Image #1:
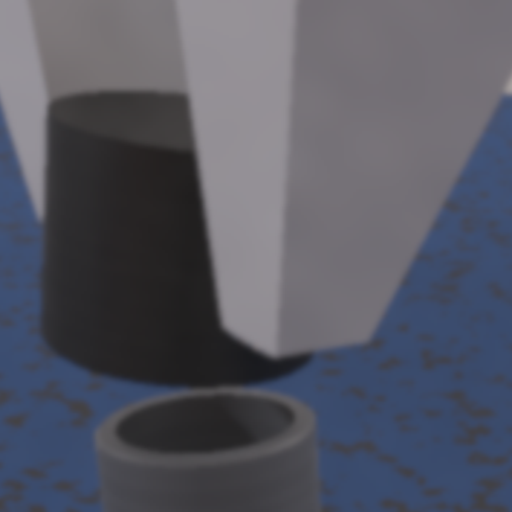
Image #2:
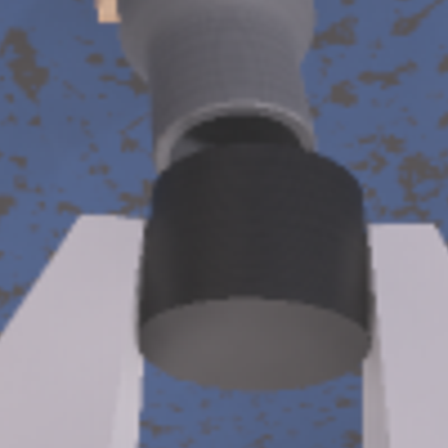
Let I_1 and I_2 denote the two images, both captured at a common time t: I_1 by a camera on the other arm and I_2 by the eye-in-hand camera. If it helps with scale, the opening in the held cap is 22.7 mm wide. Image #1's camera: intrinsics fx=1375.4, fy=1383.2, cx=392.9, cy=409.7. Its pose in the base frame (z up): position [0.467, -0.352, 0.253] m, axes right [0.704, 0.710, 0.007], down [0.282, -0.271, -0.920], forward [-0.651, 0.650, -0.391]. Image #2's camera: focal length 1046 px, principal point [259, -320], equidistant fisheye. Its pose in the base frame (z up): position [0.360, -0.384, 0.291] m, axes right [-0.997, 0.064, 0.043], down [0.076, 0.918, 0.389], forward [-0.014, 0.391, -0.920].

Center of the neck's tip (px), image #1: [205, 422]
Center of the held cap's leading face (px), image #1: [179, 338]
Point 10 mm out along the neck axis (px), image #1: [197, 323]
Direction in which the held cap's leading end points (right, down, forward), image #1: [-0.12, 0.92, 0.37]
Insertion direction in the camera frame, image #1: [0.03, 0.94, 0.33]
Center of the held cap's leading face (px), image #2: [257, 200]
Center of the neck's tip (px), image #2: [235, 158]
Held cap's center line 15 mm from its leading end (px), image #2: [254, 303]
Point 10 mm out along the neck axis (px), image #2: [243, 217]
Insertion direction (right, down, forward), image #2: [-0.12, -0.40, 0.91]
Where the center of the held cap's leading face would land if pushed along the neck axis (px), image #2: [250, 152]
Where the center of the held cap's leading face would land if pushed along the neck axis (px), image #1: [187, 419]
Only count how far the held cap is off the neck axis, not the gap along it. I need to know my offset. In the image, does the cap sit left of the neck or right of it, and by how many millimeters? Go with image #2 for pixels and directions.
Right of it, 2.0 mm
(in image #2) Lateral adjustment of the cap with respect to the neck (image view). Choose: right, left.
Left
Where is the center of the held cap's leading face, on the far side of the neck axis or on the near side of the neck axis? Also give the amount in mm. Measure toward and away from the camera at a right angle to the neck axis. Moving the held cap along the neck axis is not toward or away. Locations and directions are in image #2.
0.8 mm to the near side
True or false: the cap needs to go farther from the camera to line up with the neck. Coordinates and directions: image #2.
True
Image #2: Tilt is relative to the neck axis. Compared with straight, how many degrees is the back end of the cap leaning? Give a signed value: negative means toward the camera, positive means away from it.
+4°
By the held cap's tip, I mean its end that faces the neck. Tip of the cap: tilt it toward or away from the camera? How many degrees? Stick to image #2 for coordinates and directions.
Away, 4°
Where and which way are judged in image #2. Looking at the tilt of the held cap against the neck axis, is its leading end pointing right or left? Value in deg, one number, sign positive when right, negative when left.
8
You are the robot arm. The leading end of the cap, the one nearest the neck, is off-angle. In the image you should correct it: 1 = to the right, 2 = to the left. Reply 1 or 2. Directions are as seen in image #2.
2
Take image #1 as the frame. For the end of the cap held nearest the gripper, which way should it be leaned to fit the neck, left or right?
left
